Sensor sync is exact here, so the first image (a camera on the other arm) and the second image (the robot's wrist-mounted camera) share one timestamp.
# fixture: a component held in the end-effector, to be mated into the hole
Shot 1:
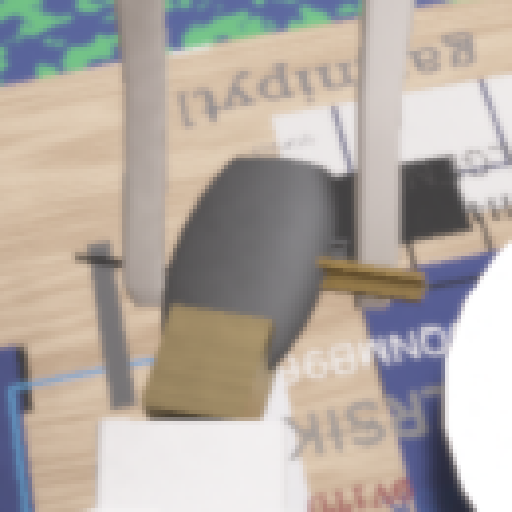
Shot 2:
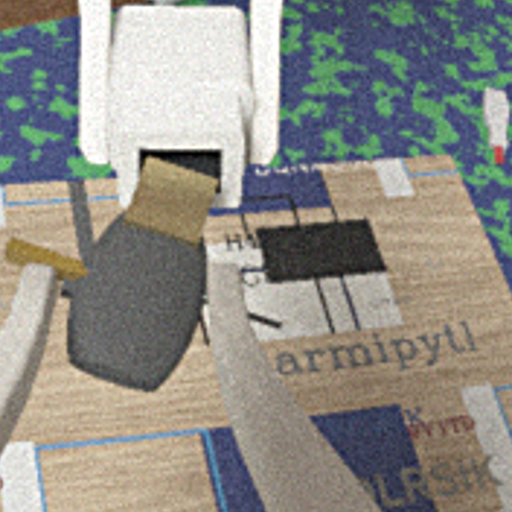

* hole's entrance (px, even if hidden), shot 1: [193, 446]
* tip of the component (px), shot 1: [196, 429]
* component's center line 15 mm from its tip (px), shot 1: [244, 278]
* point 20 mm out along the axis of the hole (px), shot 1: [197, 224]
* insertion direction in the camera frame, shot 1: [0.00, 0.93, -0.37]
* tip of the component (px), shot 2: [178, 182]
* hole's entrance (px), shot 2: [180, 171]
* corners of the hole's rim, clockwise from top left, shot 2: [138, 148], [223, 149], [220, 193], [138, 192]
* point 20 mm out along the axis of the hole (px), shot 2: [181, 297]
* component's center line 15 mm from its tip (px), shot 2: [144, 282]
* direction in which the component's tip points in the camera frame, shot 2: [0.23, -0.70, 0.68]
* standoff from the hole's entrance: 1.5 mm
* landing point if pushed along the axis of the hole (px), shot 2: [178, 173]
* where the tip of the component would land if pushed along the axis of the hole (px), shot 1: [195, 447]
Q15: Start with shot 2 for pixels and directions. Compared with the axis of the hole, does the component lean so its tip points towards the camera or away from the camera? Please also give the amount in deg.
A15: 7° towards
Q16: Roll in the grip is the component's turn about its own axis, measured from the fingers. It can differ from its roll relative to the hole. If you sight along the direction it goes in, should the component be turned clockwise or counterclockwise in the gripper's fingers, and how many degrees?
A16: Counterclockwise, 10 degrees
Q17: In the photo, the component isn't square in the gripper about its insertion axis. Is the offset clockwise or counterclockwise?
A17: Clockwise
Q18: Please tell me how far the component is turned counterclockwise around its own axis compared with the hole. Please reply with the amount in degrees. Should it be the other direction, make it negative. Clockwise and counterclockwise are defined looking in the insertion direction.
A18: -11
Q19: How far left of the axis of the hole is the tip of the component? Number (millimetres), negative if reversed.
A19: +0.2
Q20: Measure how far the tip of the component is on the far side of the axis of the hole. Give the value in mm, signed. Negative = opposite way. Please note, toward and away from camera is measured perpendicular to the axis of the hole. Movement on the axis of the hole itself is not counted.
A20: +0.3
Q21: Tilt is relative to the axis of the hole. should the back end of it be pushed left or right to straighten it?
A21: right
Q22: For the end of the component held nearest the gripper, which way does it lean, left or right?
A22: left
